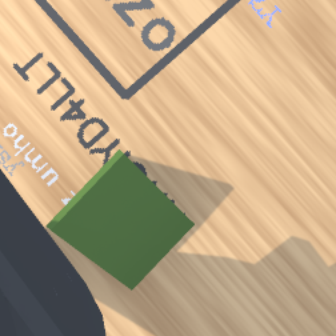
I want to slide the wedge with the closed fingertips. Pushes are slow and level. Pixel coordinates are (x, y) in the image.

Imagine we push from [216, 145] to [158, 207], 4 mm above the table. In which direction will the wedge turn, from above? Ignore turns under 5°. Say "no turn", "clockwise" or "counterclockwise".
clockwise
